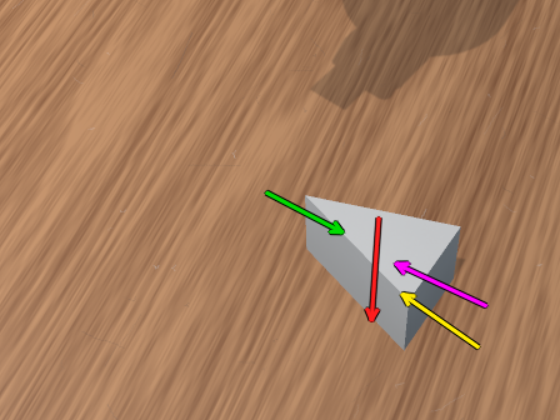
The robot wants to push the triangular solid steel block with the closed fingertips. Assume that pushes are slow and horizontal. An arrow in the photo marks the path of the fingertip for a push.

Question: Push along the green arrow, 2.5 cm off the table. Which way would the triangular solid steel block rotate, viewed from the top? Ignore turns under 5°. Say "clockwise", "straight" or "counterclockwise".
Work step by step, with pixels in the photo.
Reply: The push goes from (267, 192) to (341, 231).
In the photo, it goes mostly right.
The center of mass is at (389, 266). Projected to the push's height, it's at (389, 258).
The push's line passes through the center of mass.
Pushing right, through the center of mass, slides it with almost no turn.
Answer: straight
